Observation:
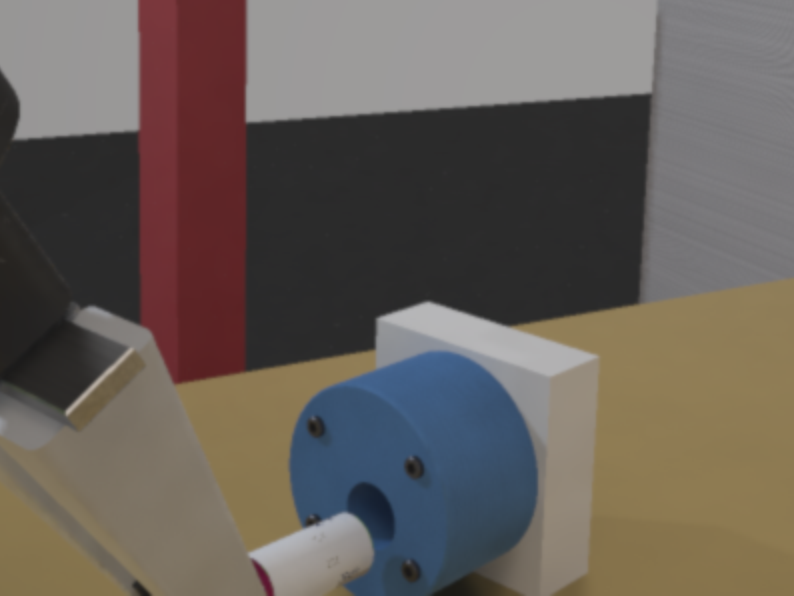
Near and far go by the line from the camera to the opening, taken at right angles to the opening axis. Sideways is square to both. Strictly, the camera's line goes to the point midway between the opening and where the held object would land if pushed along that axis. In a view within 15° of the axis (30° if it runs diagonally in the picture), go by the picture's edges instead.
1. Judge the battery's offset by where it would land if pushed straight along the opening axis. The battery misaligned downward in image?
Yes
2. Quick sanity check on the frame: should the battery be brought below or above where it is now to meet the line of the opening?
Above
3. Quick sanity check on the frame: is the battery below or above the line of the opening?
Below
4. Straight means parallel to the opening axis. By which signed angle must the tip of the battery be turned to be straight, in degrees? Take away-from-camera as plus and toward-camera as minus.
-3°
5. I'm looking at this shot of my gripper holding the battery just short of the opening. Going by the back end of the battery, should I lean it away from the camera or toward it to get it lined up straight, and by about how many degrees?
Away from the camera, 3°
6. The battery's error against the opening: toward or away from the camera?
Away
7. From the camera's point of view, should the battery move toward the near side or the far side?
Toward the near side.
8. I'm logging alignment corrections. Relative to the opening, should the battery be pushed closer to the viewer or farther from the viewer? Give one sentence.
It should be pushed closer to the viewer.
